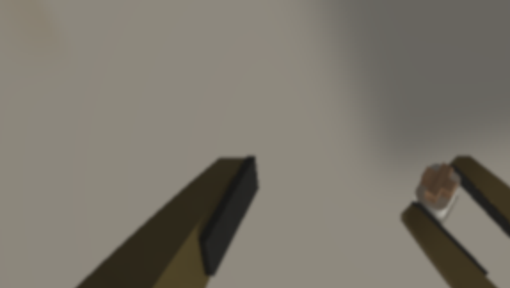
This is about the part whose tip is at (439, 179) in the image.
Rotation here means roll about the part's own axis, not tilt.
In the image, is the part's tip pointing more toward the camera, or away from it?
toward
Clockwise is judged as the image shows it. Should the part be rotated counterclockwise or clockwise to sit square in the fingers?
clockwise
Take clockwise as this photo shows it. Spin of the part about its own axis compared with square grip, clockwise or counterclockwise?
counterclockwise
